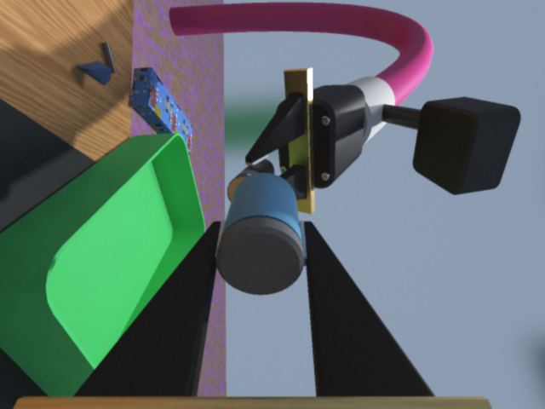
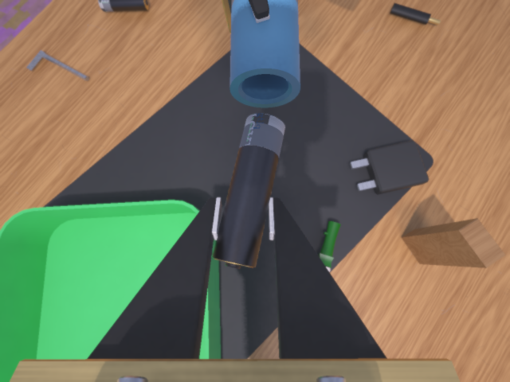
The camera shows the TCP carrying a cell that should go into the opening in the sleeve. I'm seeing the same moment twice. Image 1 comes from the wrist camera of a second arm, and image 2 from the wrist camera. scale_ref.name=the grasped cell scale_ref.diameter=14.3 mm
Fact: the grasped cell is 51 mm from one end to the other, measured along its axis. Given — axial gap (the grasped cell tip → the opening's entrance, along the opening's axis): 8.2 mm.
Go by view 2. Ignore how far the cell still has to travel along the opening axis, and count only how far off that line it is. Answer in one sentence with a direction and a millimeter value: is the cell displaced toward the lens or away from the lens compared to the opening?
It is displaced 8.1 mm away from the lens.
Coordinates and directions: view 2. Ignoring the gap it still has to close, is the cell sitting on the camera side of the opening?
No
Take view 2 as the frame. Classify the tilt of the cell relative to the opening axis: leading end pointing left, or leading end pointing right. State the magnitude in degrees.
right, 12 degrees
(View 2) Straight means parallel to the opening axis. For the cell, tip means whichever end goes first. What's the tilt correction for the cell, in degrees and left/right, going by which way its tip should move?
12° left
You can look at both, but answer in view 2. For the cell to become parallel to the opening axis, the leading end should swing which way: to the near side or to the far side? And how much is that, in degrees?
near side, 5 degrees
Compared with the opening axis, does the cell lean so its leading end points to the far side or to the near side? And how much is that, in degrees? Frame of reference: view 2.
far side, 5 degrees
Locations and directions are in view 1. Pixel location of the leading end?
(244, 193)
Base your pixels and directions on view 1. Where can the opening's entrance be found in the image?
(264, 202)
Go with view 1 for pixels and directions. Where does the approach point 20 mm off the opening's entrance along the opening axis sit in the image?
(266, 180)
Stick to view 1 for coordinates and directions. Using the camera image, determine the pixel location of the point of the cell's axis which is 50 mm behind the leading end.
(261, 171)
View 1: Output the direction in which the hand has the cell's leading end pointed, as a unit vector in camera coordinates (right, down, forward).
[-0.09, 0.31, -0.95]
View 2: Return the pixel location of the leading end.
(265, 123)
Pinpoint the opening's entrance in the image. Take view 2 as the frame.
(265, 90)
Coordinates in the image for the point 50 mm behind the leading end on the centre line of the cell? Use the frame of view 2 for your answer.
(233, 263)
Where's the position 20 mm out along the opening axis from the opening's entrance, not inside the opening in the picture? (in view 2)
(265, 147)
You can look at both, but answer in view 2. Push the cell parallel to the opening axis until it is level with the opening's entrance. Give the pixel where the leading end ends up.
(265, 102)
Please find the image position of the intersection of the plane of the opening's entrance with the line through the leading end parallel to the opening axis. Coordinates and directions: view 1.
(242, 202)
